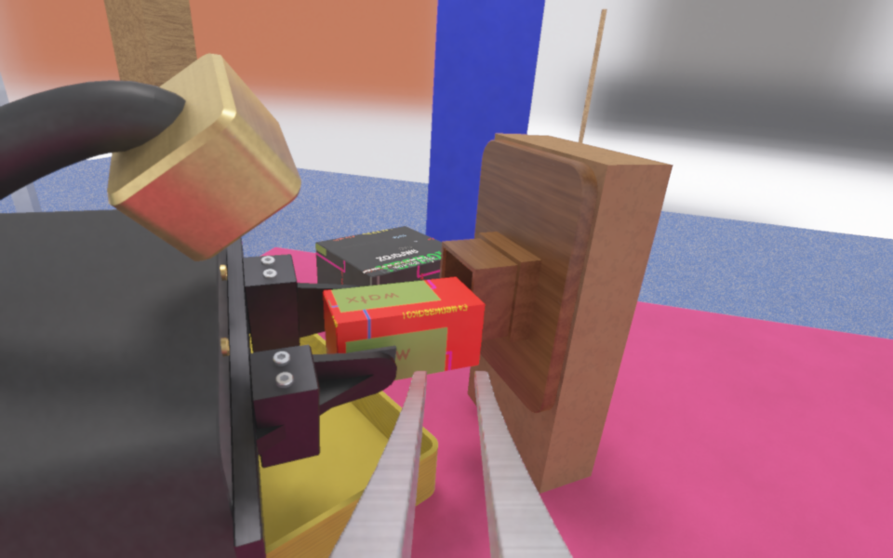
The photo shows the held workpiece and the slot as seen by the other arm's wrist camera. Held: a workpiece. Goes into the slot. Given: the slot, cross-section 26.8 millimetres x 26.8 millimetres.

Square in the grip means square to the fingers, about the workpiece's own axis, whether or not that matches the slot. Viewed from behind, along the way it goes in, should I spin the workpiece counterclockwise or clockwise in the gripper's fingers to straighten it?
clockwise
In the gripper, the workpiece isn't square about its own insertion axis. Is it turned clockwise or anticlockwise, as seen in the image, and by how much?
anticlockwise, 14°
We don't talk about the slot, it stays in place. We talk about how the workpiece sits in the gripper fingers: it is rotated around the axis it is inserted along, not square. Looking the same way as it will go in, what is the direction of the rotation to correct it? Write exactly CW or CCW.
CW
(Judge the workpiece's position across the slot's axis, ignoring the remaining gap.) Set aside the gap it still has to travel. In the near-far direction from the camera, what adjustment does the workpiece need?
Move it farther from the camera.
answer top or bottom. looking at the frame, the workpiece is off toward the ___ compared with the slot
bottom
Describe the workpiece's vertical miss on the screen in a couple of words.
Too far down
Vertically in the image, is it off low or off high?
Low
